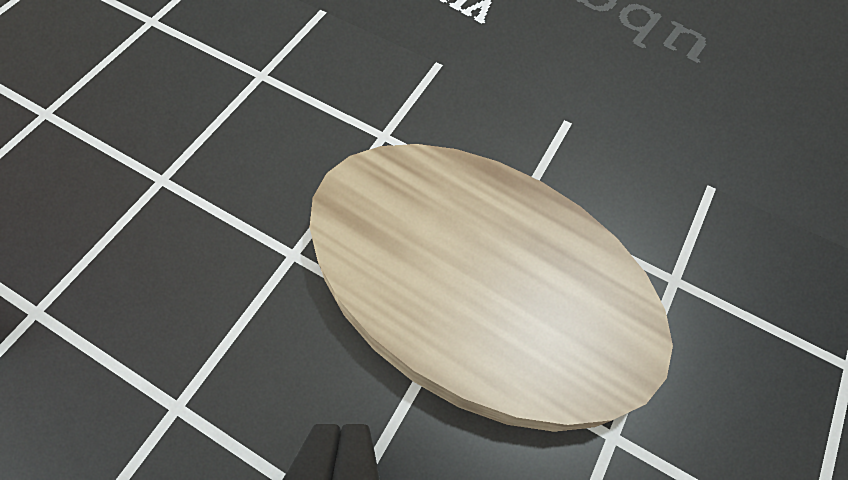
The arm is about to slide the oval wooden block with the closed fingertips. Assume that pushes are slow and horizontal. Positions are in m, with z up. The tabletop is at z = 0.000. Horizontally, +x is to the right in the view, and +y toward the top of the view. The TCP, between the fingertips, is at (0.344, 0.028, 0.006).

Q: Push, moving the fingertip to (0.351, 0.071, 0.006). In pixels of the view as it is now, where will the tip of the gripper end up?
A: (381, 270)

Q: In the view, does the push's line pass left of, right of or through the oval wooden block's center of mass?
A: Left of it

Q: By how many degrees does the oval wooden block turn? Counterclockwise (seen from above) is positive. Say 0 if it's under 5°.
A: -25
